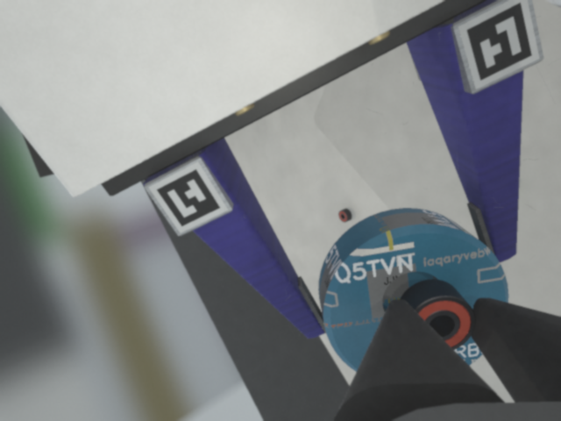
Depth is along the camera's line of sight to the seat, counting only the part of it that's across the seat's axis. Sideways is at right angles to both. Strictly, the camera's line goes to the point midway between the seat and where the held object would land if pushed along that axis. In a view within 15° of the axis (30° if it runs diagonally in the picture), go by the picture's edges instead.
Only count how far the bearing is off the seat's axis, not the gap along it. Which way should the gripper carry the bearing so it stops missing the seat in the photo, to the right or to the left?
It should carry it to the left.

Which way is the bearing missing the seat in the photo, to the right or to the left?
It's missing it to the right.

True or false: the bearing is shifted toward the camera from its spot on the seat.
False

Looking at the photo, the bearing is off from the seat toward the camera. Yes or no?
No

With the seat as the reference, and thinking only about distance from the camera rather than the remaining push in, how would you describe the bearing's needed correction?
Closer to the camera
